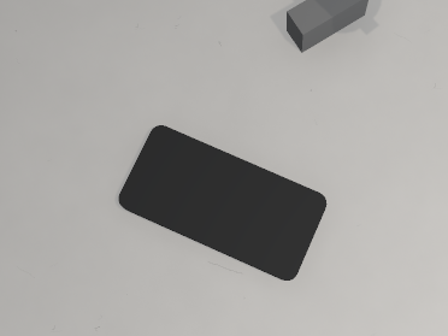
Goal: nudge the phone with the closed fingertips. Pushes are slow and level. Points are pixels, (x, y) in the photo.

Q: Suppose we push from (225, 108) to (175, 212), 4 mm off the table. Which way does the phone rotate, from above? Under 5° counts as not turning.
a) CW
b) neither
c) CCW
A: c
